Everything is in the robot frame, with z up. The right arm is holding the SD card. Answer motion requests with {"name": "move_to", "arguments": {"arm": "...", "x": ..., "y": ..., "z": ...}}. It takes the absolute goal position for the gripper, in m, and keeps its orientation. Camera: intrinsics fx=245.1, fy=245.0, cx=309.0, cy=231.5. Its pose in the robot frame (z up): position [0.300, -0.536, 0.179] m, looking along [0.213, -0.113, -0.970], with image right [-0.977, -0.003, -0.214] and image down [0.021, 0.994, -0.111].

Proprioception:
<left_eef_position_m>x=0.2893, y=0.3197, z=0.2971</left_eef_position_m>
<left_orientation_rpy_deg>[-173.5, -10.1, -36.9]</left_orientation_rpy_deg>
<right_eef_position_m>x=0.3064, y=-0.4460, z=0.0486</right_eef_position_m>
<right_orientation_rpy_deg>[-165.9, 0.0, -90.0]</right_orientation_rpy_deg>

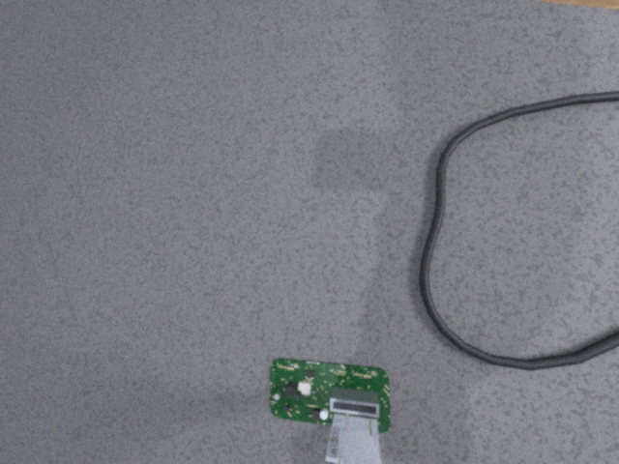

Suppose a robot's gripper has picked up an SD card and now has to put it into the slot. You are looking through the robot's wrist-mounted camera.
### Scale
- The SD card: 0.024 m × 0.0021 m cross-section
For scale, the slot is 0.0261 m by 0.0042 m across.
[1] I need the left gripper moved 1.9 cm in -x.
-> {"name": "move_to", "arguments": {"arm": "left", "x": 0.2703, "y": 0.3197, "z": 0.2971}}
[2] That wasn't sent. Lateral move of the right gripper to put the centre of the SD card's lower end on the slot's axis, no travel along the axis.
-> {"name": "move_to", "arguments": {"arm": "right", "x": 0.3074, "y": -0.4460, "z": 0.0486}}
